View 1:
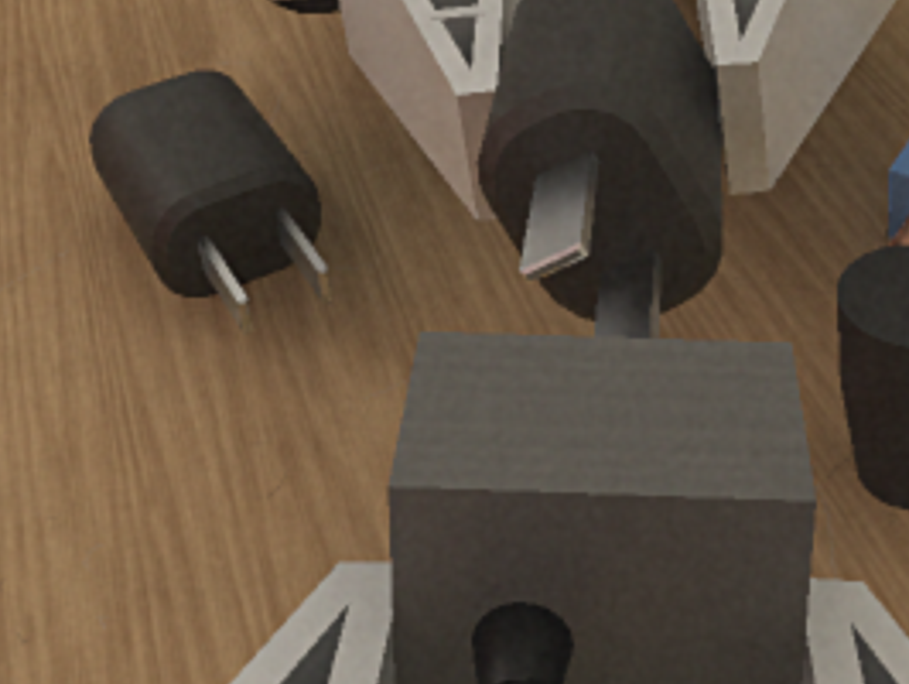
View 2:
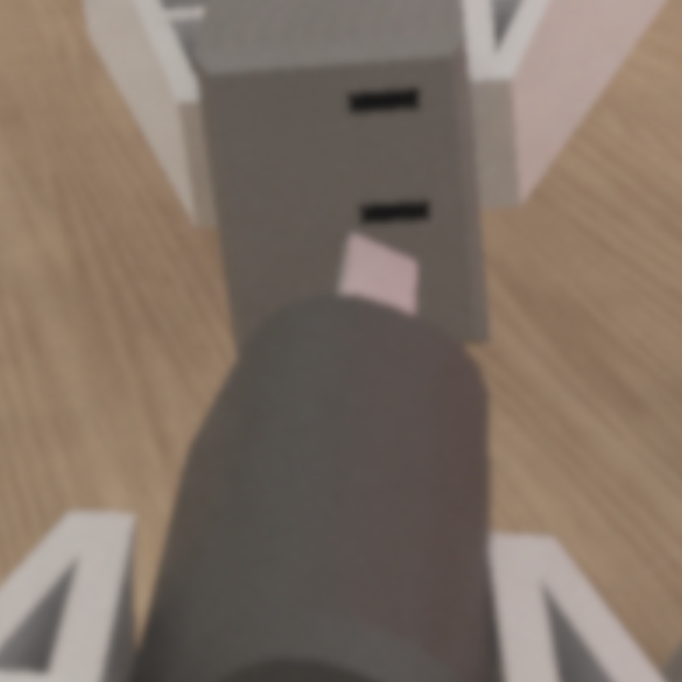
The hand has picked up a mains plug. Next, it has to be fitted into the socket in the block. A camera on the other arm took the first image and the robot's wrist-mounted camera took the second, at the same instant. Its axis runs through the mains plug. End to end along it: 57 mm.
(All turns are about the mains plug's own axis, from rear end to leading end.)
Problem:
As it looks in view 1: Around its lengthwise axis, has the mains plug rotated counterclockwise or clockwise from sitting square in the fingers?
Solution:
Counterclockwise
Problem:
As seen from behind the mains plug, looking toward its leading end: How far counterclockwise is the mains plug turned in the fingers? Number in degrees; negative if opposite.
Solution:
-23
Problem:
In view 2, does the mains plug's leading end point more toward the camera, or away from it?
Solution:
Away
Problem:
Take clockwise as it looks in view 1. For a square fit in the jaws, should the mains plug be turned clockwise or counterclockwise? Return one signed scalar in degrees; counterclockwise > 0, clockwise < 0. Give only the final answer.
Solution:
-23
